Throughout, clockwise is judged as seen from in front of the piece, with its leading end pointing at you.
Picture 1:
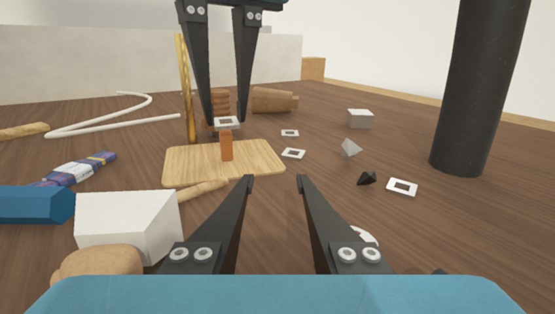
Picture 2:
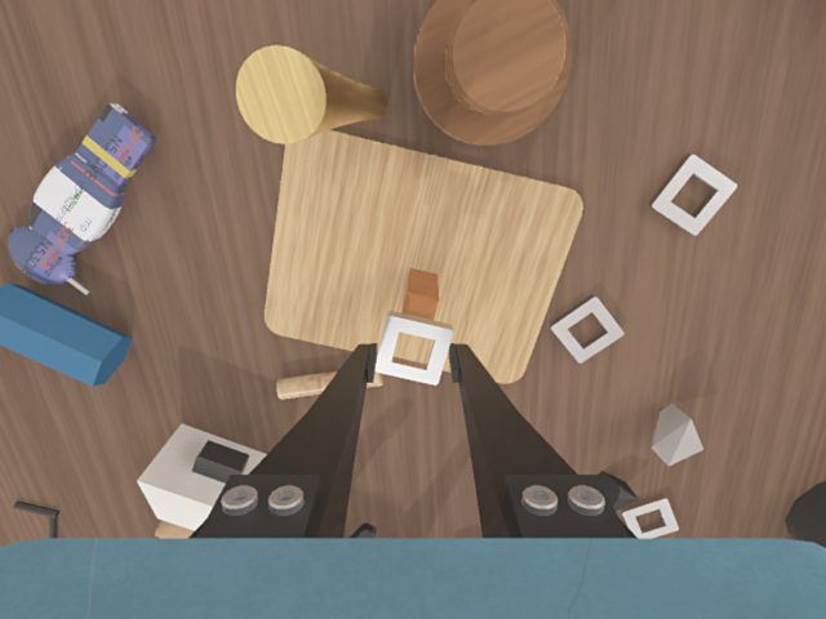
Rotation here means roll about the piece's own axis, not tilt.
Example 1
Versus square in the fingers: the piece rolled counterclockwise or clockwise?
counterclockwise
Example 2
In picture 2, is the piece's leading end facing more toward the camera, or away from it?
away
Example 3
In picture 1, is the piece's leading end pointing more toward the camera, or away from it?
away
